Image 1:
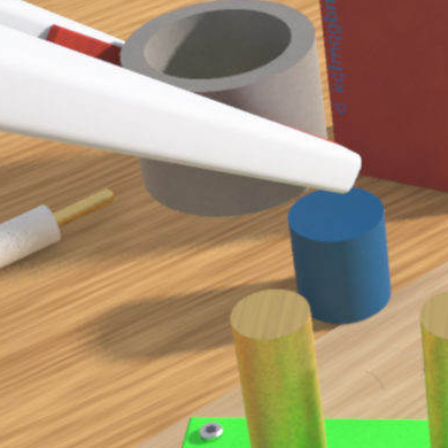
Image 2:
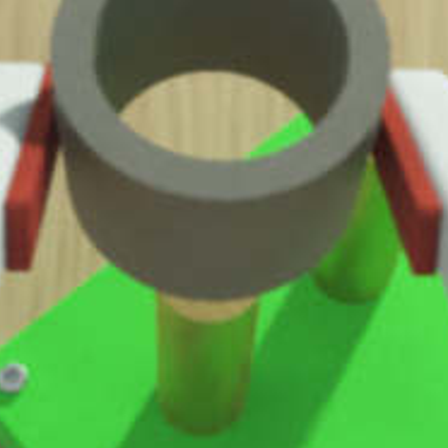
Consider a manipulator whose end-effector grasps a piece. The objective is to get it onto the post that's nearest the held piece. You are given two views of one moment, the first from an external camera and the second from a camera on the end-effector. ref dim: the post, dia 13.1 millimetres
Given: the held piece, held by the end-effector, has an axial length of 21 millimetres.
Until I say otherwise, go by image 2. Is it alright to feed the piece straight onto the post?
Yes. It's lined up and straight, so slide it straight on.
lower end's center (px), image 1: (235, 164)
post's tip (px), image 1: (270, 313)
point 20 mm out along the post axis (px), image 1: (255, 212)
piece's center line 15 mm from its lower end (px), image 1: (223, 79)
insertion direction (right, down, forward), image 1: [0.09, 0.87, 0.49]
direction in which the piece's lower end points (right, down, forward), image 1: [0.09, 0.87, 0.49]
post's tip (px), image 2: (209, 269)
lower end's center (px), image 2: (213, 165)
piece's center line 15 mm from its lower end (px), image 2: (218, 85)
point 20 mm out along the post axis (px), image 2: (214, 192)
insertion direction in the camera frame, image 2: [-0.03, 0.52, 0.85]
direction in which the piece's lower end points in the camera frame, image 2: [-0.03, 0.52, 0.85]
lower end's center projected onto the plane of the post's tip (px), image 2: (206, 286)
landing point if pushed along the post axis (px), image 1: (258, 318)
